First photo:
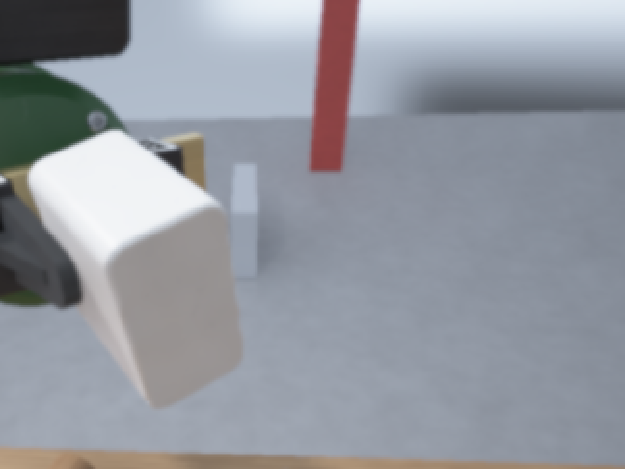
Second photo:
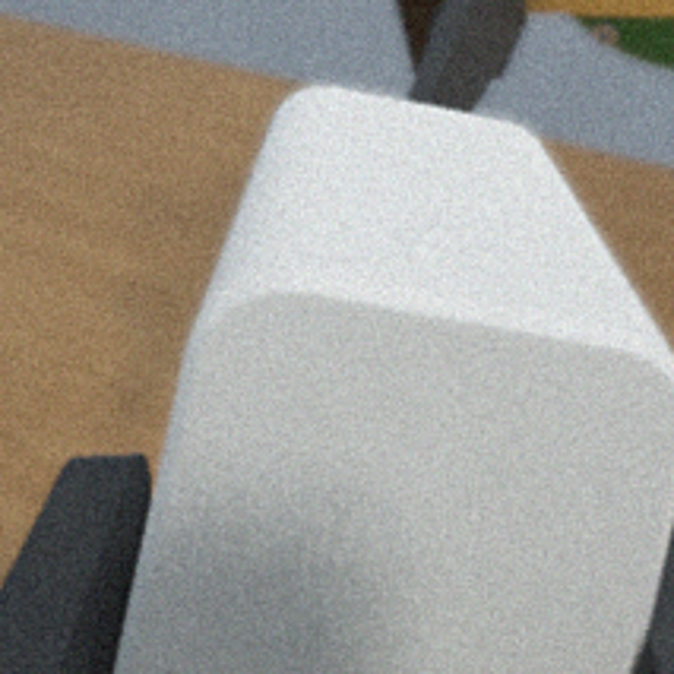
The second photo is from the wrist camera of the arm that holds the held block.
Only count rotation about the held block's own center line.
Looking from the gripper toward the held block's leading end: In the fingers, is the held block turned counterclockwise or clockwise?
clockwise

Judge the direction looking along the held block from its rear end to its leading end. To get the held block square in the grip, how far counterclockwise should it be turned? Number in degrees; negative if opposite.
12

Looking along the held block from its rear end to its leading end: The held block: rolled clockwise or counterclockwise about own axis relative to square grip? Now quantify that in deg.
clockwise, 12°

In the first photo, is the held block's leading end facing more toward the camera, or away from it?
toward

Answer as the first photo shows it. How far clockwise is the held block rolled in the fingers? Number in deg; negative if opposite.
-12
